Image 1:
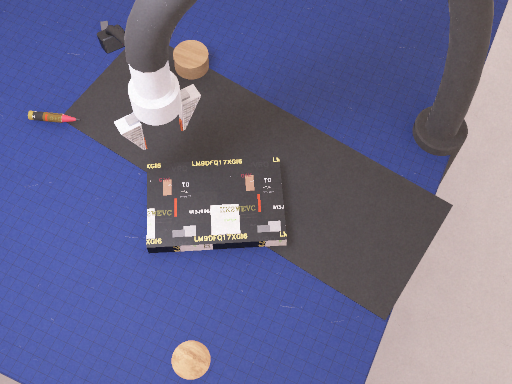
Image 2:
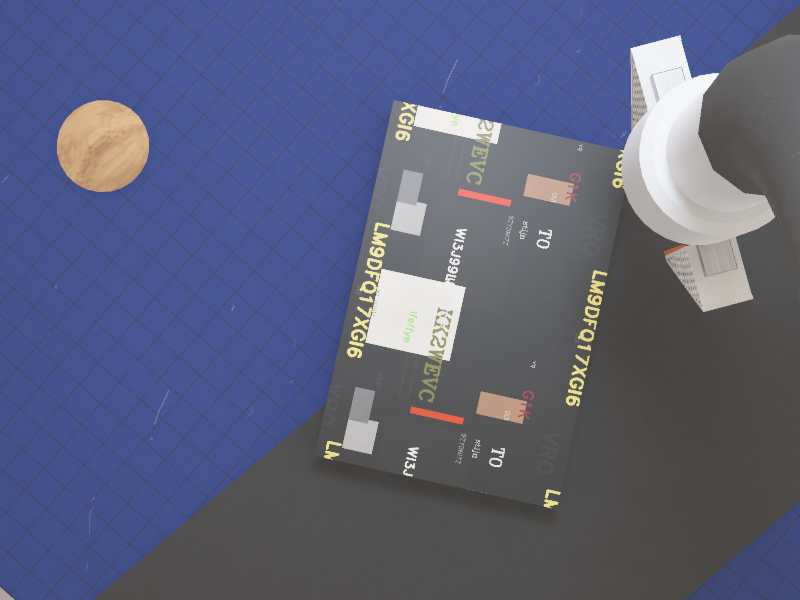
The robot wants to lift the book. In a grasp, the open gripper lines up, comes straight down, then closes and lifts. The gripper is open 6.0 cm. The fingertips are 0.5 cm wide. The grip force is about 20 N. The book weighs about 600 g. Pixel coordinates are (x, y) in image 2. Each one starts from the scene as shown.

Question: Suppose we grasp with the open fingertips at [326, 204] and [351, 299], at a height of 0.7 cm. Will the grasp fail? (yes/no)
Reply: yes

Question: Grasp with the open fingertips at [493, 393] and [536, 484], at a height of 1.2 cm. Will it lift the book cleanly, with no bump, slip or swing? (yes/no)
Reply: no
